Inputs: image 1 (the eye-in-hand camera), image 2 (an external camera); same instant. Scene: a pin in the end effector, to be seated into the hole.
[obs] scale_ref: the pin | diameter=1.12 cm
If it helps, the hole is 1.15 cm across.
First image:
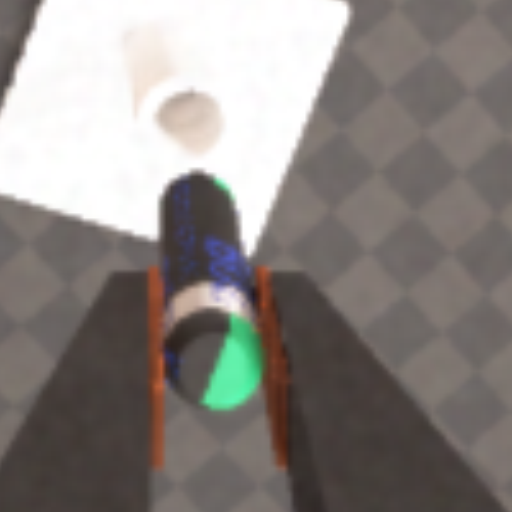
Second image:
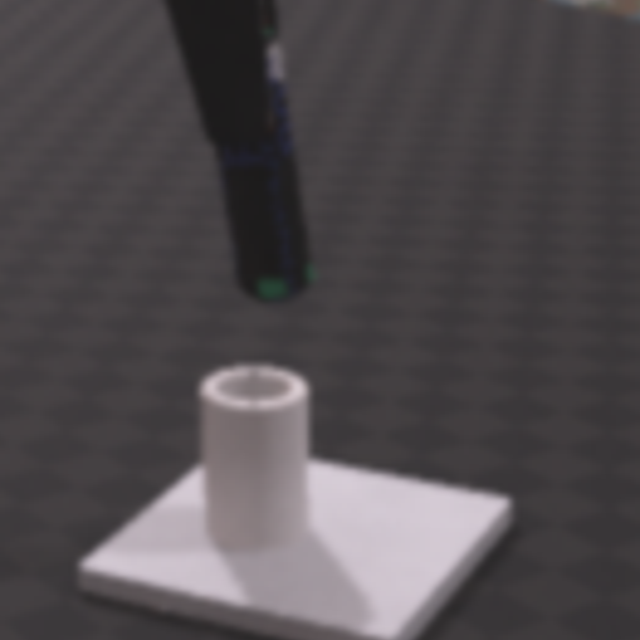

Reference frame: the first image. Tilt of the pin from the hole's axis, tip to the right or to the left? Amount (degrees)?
right, 4°

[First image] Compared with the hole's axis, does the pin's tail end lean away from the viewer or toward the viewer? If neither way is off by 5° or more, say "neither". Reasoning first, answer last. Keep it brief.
If it were straight, the pin would be seen about 32° from end-on
It's seen about 24° from end-on
Its tail end leans 32 - 24 = 8° toward the viewer, so its tip points away from the viewer
Final answer: toward

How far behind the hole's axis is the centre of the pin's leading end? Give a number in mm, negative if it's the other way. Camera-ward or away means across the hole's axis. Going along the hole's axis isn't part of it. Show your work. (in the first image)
The first image: tip at (196, 204), hole at (188, 124)
The second image: tip at (277, 291), hole at (254, 386)
Let g be the gap along the axis, d the offset away from the first image's camera, and s the offset to the right in the first image
s ≈ -1.8 mm
In the first image it looks 10.1 mm out along the axis: 0.49 g + 0.87 d + 0.01 s = 10.1
In the second image it looks 13.3 mm out along the axis: 0.93 g + 0.06 d + 0.36 s = 13.3
Solving: g = 14.8 mm, d = 3.3 mm
Final answer: 3.3
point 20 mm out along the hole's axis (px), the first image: (209, 200)
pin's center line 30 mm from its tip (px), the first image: (208, 321)
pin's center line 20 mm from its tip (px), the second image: (256, 162)
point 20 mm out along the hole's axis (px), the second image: (251, 254)
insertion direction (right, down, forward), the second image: [0.03, 0.99, 0.12]
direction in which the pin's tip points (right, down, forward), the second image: [0.17, 0.97, 0.20]
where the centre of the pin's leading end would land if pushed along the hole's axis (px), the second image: (279, 390)
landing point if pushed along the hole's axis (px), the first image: (182, 148)

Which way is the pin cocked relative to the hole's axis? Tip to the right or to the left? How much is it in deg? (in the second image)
right, 7°

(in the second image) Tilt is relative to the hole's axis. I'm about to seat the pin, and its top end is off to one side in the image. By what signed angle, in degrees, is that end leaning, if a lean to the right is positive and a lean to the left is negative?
-7°

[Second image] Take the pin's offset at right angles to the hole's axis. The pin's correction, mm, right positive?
-3.6 mm
